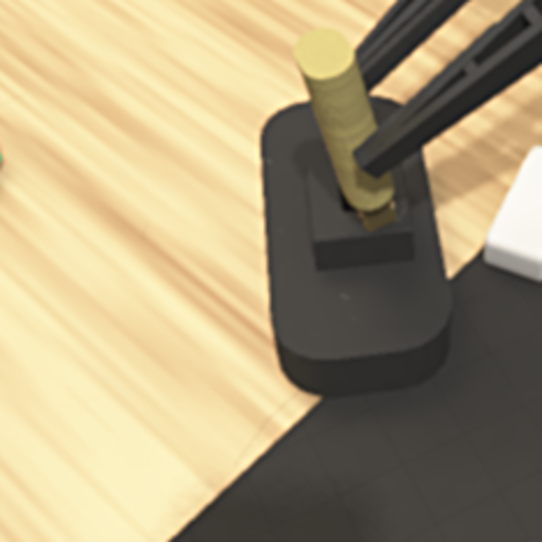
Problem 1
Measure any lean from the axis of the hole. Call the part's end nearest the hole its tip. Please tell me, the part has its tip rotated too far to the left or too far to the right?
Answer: Too far to the right.
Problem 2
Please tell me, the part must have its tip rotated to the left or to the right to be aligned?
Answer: To the left.
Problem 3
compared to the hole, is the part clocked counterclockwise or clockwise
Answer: counterclockwise
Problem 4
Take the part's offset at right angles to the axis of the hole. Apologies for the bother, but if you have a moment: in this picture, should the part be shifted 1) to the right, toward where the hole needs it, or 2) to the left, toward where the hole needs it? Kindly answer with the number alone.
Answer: 2
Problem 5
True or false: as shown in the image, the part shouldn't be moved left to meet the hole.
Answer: False
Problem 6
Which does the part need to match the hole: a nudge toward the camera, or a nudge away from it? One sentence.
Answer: It needs a nudge away from the camera.
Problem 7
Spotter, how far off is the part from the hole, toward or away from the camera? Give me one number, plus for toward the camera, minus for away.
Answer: +6.2 mm
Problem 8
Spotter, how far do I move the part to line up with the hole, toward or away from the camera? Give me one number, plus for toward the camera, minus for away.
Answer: -6.2 mm
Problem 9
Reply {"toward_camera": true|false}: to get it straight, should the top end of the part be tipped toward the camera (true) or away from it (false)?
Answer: {"toward_camera": false}
